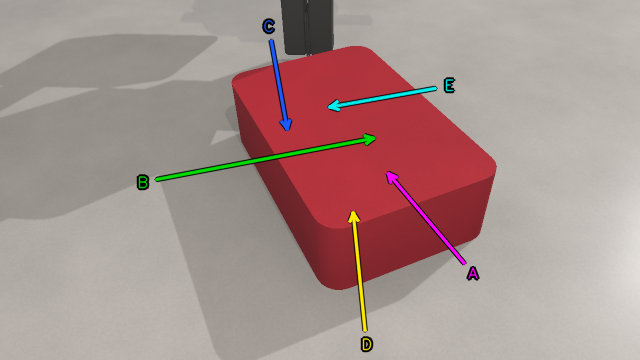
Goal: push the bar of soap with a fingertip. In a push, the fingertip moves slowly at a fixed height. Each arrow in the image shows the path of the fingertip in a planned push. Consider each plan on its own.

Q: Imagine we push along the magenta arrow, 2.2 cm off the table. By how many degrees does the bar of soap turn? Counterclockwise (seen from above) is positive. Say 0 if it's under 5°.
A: 0

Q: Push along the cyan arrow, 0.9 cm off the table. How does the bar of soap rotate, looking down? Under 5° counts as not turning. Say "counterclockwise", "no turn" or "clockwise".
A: counterclockwise

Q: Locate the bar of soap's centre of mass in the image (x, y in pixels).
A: [348, 148]
